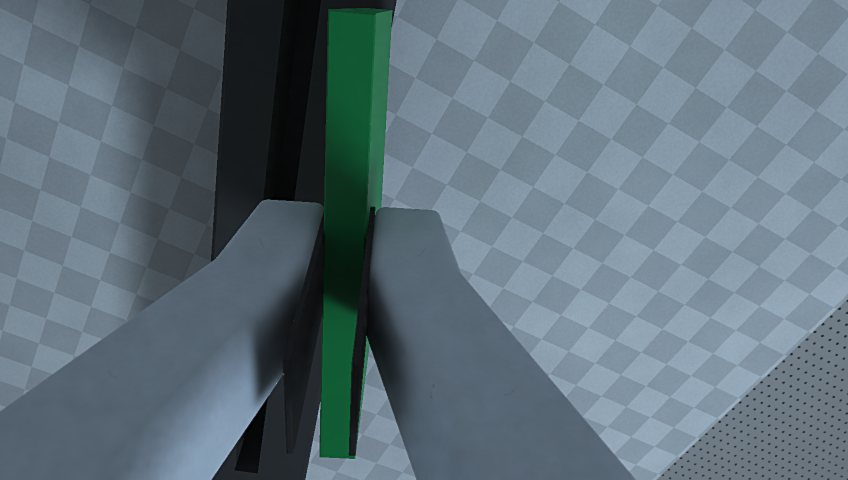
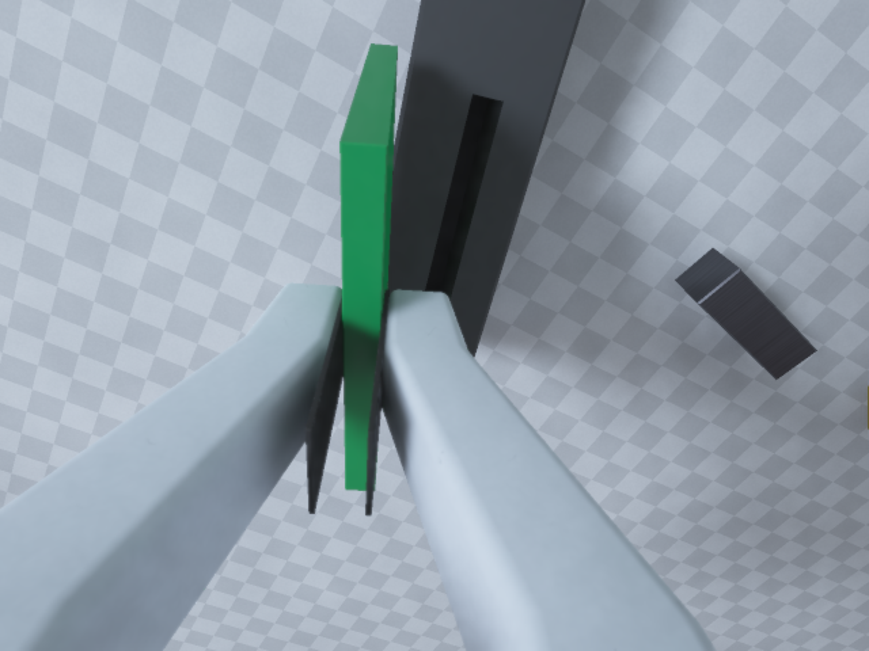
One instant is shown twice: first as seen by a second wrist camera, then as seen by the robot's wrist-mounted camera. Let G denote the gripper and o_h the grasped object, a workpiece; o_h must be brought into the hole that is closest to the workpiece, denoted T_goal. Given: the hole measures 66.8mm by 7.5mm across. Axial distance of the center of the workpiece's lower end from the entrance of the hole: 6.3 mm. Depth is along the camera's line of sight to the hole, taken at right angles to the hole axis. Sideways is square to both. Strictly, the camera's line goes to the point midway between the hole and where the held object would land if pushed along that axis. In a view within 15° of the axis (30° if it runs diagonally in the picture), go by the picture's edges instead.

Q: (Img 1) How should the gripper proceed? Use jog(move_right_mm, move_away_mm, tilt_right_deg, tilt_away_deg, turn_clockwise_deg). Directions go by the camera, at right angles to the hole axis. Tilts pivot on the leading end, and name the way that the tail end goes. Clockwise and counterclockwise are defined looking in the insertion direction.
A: jog(-21.5, -4.3, 3, 7, 8)
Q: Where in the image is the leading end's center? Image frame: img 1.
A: (371, 160)
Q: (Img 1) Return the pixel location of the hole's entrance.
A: (290, 101)
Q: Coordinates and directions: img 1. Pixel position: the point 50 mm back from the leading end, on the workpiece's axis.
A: (351, 238)
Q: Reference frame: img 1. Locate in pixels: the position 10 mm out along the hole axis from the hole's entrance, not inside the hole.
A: (282, 114)
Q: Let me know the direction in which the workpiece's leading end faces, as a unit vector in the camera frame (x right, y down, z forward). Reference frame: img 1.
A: [-0.02, -0.37, 0.93]
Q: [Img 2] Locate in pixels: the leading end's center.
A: (380, 193)
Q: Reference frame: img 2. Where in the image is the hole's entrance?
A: (453, 231)
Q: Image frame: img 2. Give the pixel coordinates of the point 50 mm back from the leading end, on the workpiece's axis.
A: (366, 314)
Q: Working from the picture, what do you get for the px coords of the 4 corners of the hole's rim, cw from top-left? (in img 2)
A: (472, 93), (503, 101), (439, 341), (413, 336)
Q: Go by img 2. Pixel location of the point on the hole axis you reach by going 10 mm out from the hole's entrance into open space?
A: (456, 245)
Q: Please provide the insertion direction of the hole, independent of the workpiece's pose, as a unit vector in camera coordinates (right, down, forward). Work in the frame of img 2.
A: [-0.03, -0.49, 0.87]
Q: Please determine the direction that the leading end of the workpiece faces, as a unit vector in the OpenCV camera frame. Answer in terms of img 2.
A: [-0.03, -0.60, 0.80]
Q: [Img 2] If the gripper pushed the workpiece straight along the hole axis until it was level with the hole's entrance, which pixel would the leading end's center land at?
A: (381, 186)
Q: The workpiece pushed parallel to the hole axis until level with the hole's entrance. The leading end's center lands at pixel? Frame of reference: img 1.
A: (373, 150)
